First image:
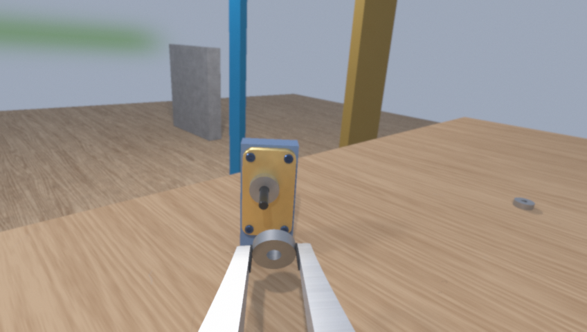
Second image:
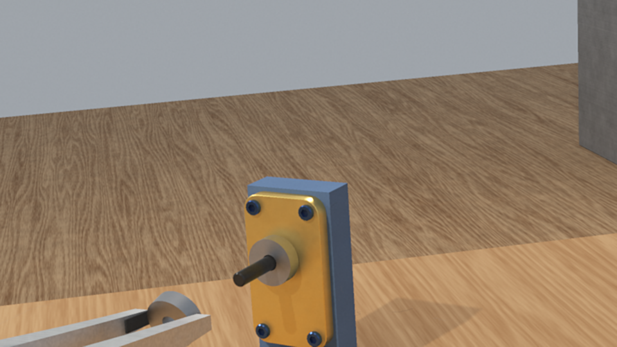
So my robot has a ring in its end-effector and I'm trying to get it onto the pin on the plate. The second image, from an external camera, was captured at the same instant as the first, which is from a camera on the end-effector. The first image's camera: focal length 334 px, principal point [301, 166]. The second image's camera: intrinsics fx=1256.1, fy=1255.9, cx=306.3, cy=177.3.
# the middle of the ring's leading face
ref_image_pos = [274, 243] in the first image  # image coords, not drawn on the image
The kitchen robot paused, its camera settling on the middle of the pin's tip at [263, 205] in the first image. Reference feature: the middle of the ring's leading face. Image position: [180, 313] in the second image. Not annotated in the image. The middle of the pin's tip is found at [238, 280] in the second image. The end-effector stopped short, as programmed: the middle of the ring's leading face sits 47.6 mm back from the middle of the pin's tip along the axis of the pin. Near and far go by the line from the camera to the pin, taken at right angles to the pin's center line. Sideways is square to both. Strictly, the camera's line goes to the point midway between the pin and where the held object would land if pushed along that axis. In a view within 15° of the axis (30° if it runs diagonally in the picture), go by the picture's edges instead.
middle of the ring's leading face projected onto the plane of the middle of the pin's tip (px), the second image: [250, 274]

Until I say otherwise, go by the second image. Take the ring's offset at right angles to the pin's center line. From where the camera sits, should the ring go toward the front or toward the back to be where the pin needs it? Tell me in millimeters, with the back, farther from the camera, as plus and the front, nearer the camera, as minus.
+6.9 mm

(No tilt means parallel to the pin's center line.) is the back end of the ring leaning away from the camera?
yes

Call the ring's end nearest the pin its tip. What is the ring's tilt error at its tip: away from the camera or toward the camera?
The tip is off by 9° toward the camera.
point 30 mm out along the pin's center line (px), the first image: [262, 230]
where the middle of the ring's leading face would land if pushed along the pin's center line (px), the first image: [273, 201]

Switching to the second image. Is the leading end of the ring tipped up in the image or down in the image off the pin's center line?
up
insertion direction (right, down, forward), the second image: [0.51, -0.24, 0.83]
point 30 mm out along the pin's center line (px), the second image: [195, 304]

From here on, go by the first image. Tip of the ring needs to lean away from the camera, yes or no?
Yes

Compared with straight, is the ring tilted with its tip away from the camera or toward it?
It's tilted with its tip toward the camera.
